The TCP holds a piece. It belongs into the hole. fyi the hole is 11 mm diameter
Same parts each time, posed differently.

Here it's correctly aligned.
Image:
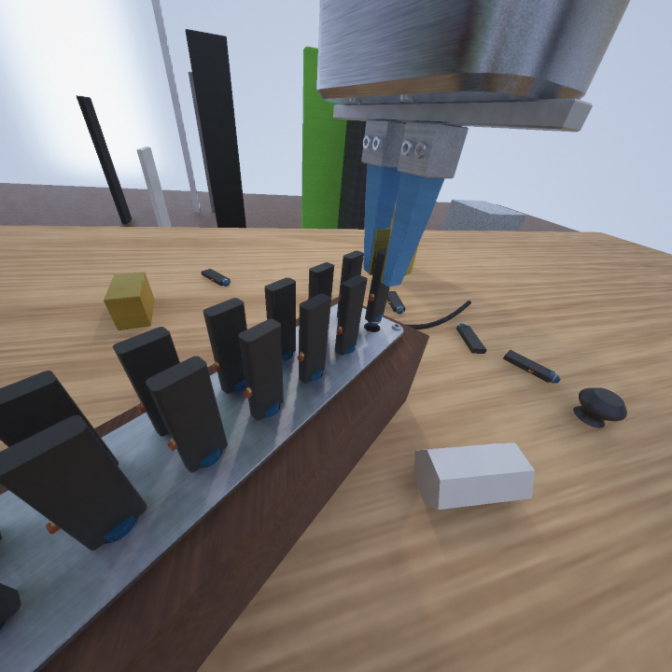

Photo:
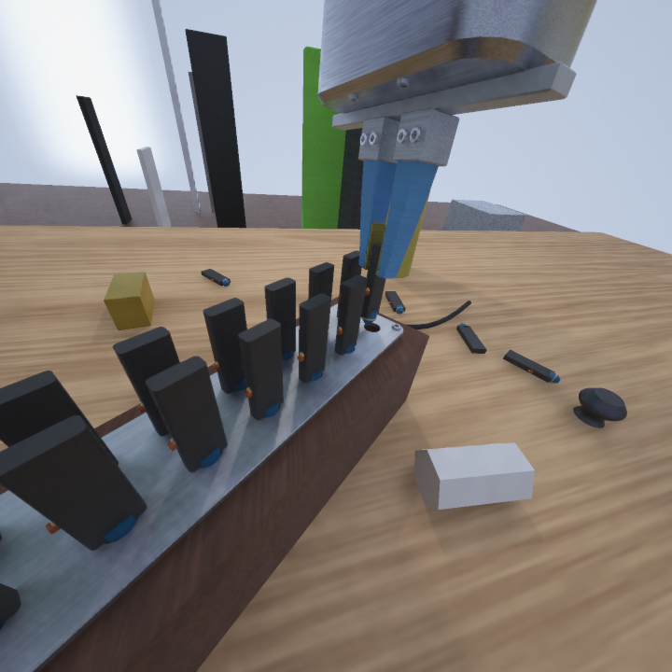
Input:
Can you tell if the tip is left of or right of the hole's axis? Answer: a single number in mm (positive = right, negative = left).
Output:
-3.4
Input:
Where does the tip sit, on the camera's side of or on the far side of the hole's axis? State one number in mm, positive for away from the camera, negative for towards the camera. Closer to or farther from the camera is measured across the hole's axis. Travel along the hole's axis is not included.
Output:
-3.1
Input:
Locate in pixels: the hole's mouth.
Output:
[372, 327]
